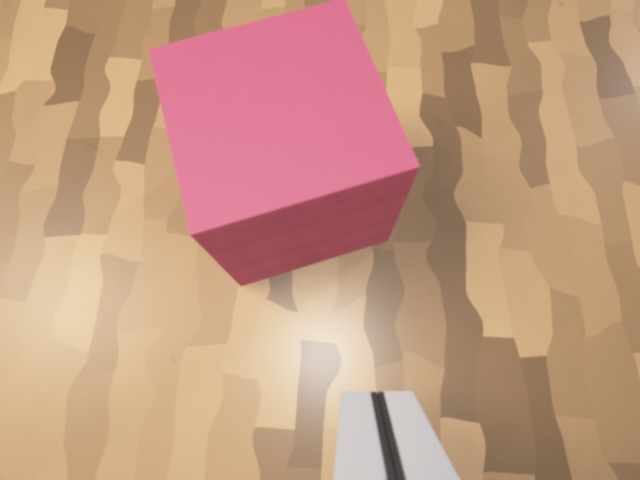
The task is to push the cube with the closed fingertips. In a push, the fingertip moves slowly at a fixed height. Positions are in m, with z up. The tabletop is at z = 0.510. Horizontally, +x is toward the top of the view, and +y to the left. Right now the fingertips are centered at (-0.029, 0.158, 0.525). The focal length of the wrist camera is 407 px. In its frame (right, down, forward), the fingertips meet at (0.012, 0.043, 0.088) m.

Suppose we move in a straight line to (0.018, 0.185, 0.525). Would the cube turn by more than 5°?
Yes

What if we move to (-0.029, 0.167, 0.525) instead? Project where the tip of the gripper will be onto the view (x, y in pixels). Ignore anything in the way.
(334, 439)

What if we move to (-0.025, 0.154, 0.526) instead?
(394, 424)
